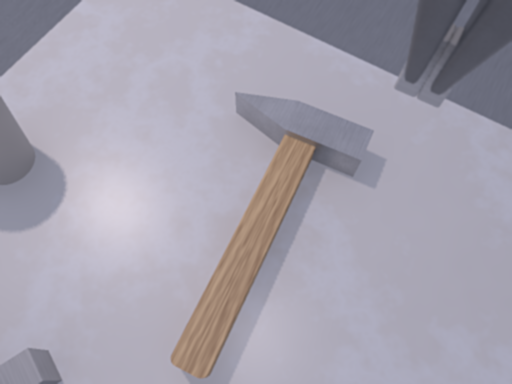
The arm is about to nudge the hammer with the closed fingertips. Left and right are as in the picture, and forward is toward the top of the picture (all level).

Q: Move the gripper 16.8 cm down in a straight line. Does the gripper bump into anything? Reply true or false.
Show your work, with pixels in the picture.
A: Path of the gripper's tip: (419, 91) to (333, 233)
Height above the table: 19.7 cm to 2.9 cm
Nothing is in the way.
Answer: false
